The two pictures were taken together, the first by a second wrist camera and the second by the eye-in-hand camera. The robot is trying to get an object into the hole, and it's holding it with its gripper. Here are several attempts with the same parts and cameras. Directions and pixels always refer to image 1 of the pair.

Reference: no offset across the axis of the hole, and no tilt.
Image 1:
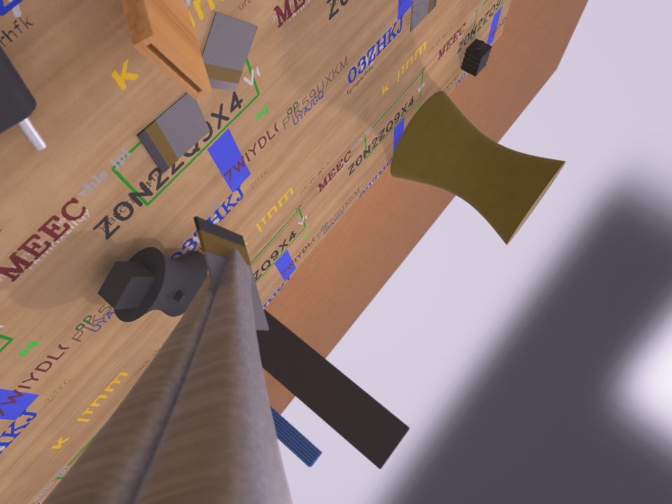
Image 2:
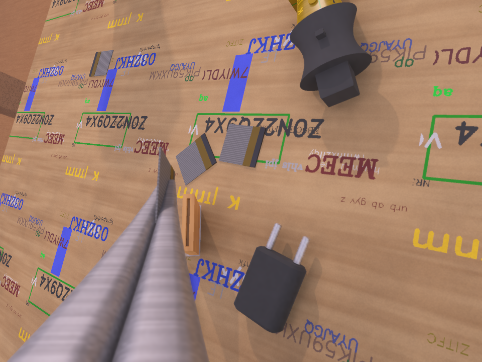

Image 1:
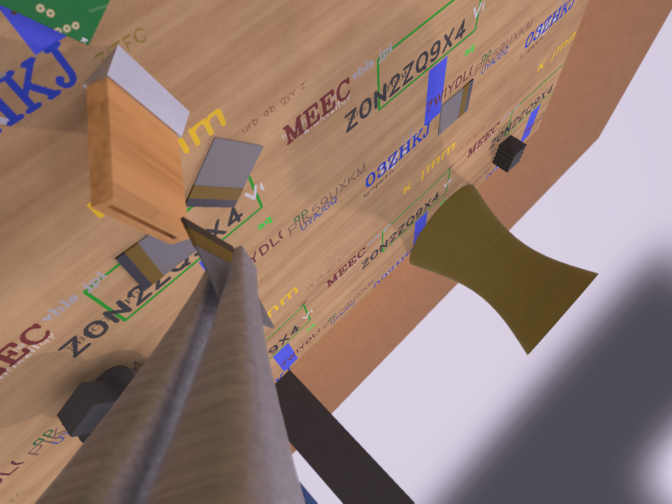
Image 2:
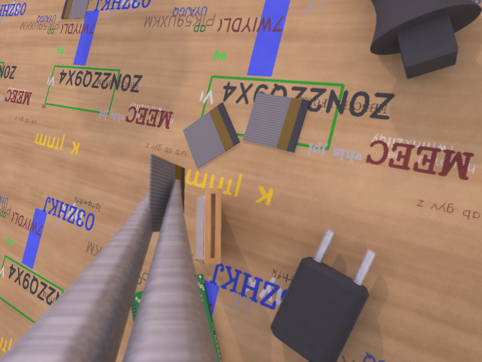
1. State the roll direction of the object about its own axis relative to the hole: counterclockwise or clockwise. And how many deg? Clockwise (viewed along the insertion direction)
0 deg
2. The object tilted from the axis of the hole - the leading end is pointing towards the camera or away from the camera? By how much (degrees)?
11 deg away
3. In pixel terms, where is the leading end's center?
[208, 233]

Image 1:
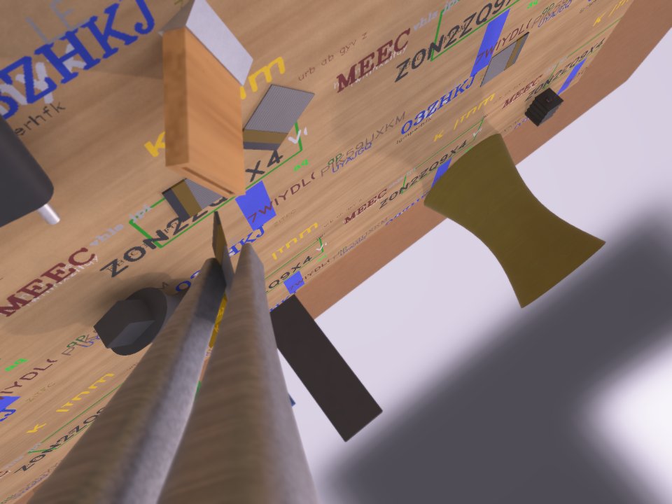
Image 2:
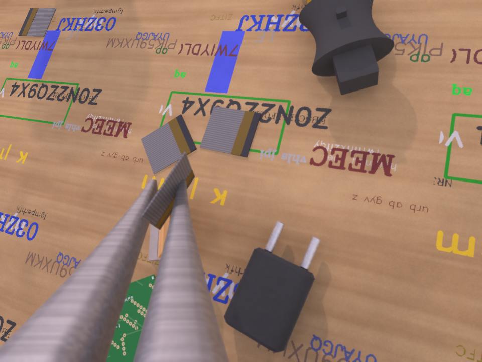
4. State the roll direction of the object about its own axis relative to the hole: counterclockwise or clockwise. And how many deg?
31 deg clockwise
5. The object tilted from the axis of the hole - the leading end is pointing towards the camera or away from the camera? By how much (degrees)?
9 deg away
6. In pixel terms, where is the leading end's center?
[214, 229]

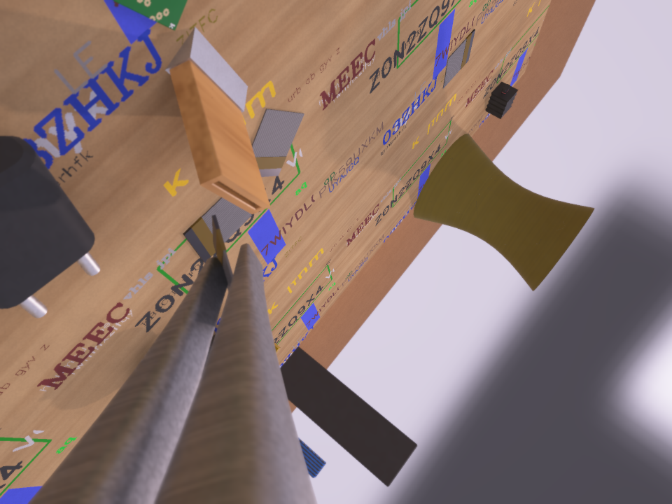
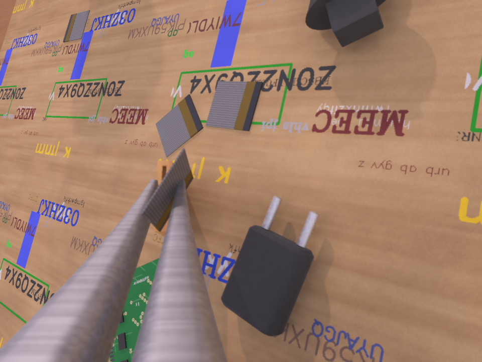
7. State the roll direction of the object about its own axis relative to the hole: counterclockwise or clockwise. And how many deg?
28 deg clockwise
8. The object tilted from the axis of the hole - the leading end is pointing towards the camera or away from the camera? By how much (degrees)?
4 deg towards
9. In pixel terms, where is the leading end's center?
[214, 230]
